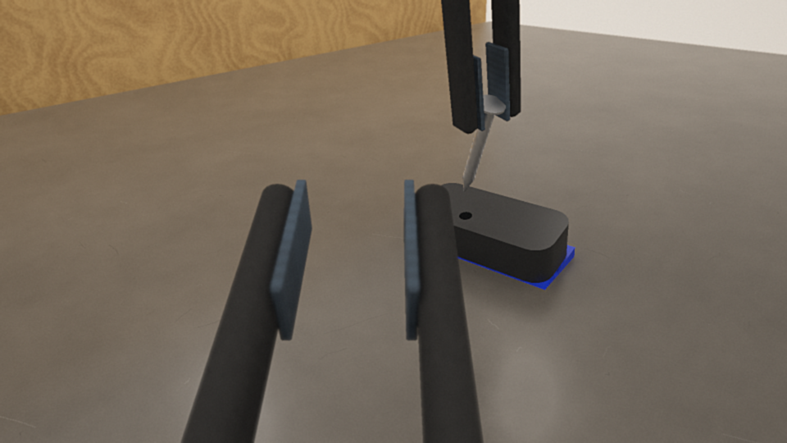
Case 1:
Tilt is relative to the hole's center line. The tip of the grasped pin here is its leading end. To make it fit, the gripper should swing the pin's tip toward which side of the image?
Right
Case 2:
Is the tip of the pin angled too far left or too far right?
Too far left
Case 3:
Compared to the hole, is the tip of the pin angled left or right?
Left.
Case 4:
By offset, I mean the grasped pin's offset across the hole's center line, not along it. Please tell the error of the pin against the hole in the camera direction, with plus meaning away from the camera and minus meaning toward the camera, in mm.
+5.7 mm
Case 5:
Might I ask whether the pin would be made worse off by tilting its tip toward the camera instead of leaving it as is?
No
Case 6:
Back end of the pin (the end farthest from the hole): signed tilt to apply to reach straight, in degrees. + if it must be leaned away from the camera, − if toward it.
11°
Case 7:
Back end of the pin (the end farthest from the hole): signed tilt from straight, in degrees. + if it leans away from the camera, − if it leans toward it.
-11°
